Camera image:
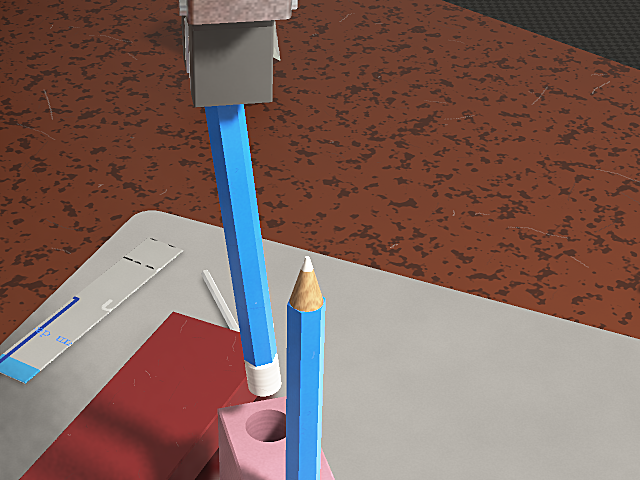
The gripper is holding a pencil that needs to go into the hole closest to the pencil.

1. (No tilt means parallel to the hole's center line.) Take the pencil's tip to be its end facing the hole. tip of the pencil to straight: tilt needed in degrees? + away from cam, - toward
-3°

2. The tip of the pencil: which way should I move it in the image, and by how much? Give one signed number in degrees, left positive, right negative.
6°

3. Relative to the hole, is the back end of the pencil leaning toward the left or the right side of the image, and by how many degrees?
Toward the left side, 6 degrees

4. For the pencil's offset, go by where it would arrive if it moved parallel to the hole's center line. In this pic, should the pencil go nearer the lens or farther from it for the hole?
Nearer

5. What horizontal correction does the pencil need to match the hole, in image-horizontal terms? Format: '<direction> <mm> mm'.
right 1.2 mm
